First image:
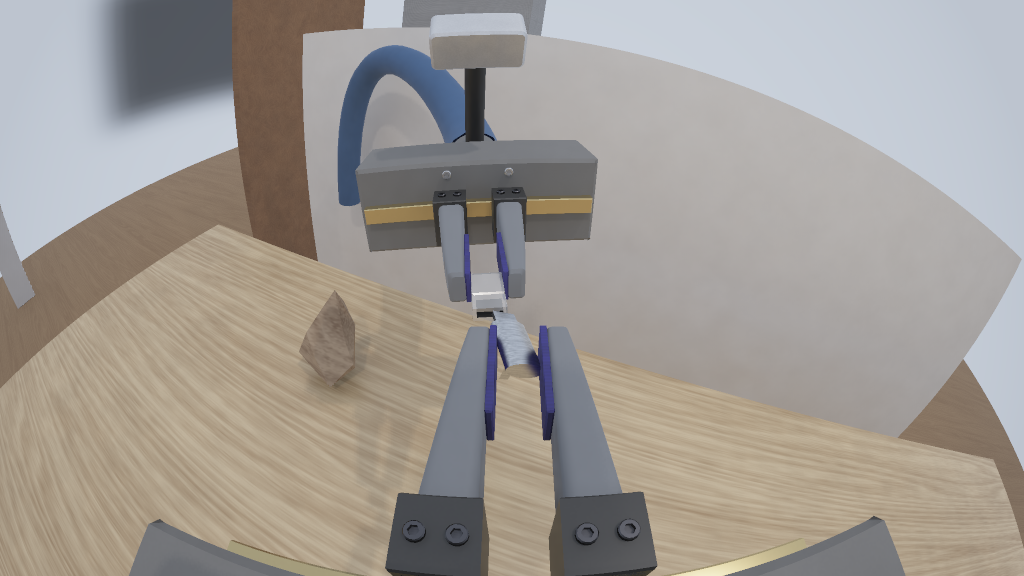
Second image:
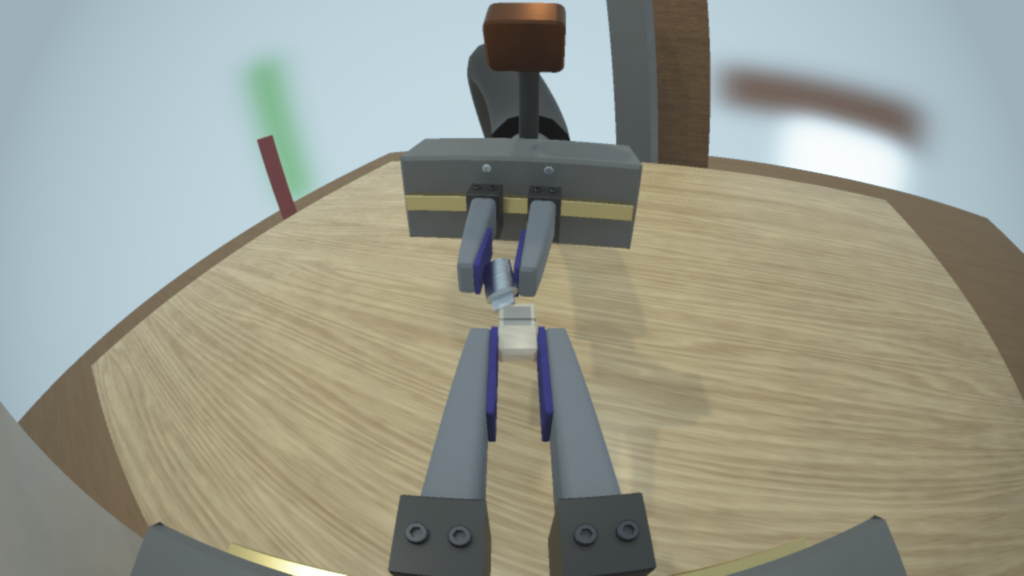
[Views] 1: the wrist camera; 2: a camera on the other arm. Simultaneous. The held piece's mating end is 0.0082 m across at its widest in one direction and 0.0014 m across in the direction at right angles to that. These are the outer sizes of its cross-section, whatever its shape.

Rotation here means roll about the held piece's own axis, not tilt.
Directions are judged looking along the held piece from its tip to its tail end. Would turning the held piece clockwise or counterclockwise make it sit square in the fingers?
clockwise
